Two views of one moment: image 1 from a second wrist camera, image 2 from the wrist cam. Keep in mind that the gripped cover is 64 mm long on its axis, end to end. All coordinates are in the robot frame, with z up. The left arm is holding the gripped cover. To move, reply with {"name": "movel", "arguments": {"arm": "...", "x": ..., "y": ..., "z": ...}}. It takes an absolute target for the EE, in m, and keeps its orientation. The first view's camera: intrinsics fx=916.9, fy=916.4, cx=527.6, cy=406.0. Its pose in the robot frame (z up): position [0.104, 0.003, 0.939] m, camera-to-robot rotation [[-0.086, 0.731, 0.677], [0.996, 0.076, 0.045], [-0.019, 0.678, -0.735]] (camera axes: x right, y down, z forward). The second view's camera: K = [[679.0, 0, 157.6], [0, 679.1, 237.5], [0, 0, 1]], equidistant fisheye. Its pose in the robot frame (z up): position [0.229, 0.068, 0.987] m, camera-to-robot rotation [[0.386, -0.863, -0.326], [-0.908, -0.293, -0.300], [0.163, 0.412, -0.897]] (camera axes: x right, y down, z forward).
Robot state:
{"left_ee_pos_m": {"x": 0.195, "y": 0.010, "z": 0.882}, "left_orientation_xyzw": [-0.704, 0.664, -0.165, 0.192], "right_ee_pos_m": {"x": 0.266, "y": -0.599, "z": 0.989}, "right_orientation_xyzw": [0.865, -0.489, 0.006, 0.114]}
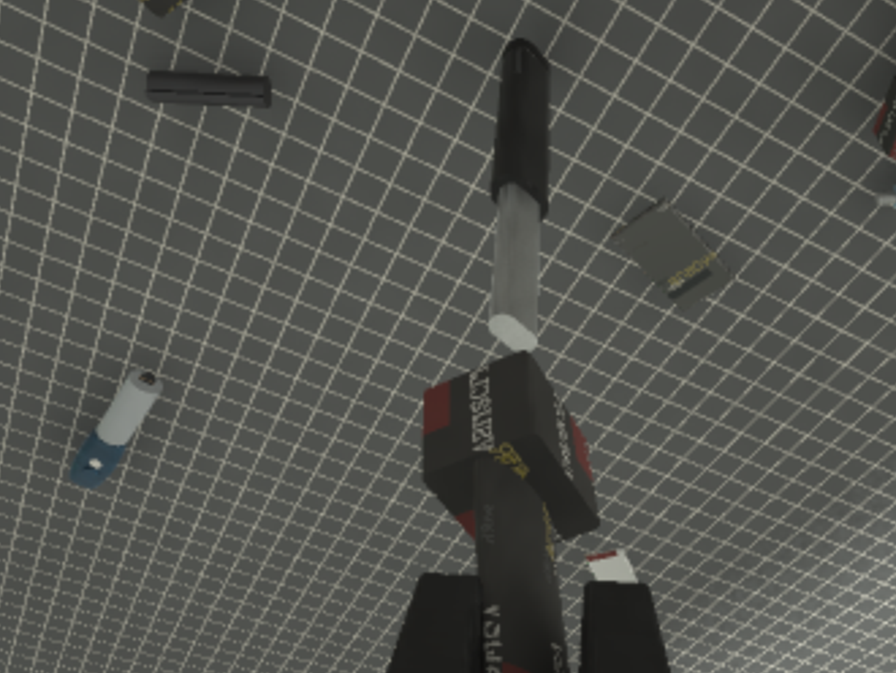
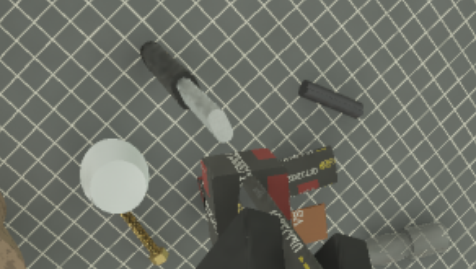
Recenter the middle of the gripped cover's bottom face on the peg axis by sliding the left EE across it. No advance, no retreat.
{"name": "movel", "arguments": {"arm": "left", "x": 0.204, "y": 0.011, "z": 0.882}}
